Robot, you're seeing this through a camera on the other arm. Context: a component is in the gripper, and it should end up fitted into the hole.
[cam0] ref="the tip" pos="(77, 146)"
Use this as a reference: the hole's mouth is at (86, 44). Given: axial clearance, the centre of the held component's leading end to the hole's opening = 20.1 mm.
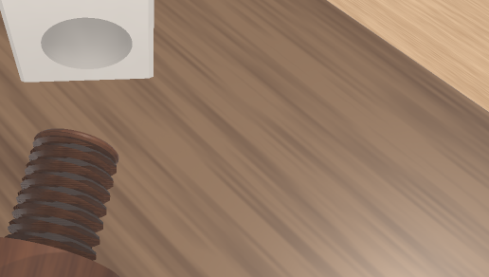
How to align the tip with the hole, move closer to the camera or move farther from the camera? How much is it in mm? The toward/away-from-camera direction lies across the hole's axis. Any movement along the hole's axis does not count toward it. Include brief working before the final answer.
Tip at (77, 146), hole at (86, 44)
Gap along the axis ≈ 20.1 mm
Pushed straight in, it lands at (79, 52)
Its miss has a component of 7.6 px farther from the camera
Scale that way ≈ 2.91 px/mm
Offset = 7.6 / 2.91 = 2.6 mm
Answer: 2.6 mm closer

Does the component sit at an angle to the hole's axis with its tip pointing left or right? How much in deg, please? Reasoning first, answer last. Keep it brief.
Tip at (77, 146)
20 mm back along its center line: (47, 258)
If it were straight, that would be at (75, 259)
The difference has a component of 27.8 px left
At about 6.15 px/mm, that's 27.8 / 6.15 = 4.5 mm
Its tail end leans asin(4.5 / 20) = 13° that way, so its tip points right
Answer: 13° right

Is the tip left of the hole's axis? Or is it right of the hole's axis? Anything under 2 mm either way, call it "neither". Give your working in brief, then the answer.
Tip at (77, 146), hole at (86, 44)
Gap along the axis ≈ 20.1 mm
Pushed straight in, it lands at (79, 52)
Its miss has a component of 7.4 px left
Scale that way ≈ 5.21 px/mm
Offset = 7.4 / 5.21 = 1.4 mm
Answer: neither

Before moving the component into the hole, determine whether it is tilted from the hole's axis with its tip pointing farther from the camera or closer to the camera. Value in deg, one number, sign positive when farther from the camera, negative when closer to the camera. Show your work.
If it were straight, the component would be seen about 64° from end-on
It's seen about 69° from end-on
Its tail end leans 69 - 64 = 5° farther from the camera, so its tip points closer to the camera
Answer: -5
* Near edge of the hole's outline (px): (87, 17)
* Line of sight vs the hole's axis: 56°
